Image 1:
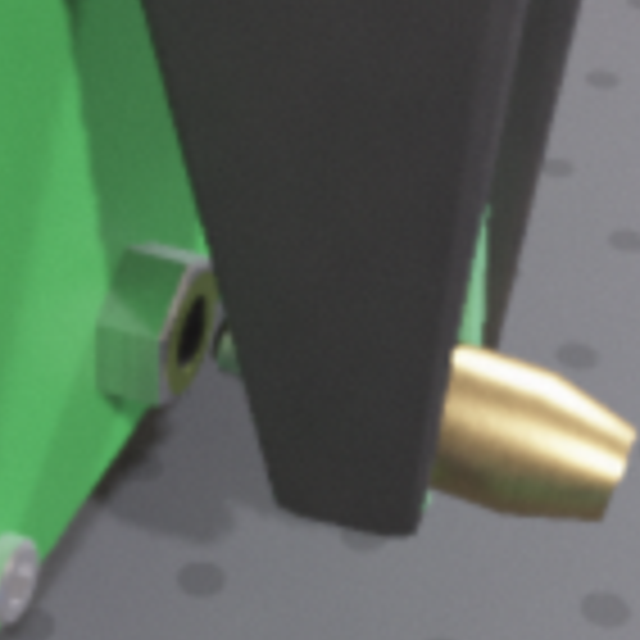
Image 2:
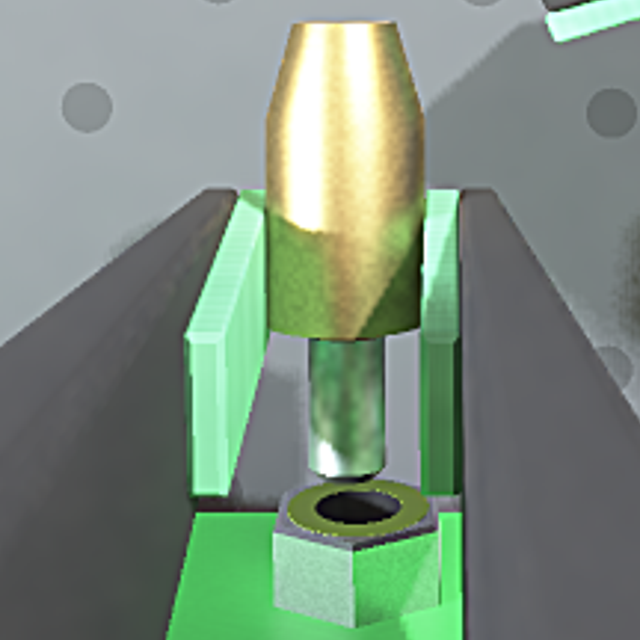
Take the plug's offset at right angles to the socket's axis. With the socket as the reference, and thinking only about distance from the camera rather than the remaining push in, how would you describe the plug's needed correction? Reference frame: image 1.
Closer to the camera
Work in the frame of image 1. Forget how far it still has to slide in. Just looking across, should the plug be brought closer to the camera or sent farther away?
closer
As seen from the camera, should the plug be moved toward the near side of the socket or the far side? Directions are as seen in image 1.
near
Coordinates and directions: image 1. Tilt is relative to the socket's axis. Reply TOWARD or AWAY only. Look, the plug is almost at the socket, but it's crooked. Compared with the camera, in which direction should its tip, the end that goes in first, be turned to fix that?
AWAY
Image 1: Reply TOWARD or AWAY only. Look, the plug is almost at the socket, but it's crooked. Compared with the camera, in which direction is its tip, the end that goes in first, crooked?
TOWARD
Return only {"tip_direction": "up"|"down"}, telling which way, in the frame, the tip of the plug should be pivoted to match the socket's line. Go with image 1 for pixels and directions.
{"tip_direction": "down"}
